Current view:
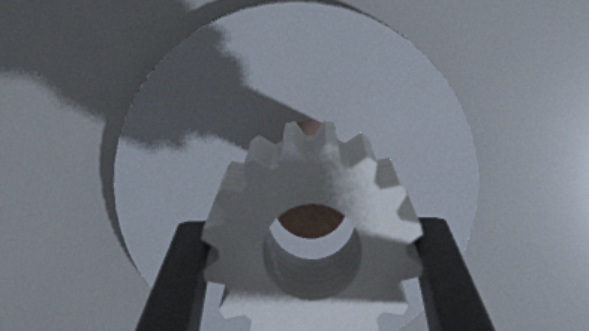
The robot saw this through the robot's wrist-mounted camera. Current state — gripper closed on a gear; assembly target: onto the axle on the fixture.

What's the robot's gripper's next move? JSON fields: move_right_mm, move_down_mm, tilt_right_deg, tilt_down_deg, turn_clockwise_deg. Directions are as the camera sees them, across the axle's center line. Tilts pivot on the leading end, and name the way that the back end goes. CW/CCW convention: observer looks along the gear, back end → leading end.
{"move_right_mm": -0.2, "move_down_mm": 0.4, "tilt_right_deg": 0, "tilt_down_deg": 0, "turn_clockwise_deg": 0}
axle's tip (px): (310, 202)
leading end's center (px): (311, 216)
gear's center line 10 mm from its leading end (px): (312, 235)
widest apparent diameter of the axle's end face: 75 px
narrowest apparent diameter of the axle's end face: 73 px
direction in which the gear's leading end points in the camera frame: [0.01, -0.10, 1.00]
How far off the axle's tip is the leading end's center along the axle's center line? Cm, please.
Can't tell exactly from nearly end-on: roughly 0.5 to 2.1 cm. A side view would settle it.
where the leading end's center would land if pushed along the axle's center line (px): (311, 200)
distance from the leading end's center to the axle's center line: 0.0 cm
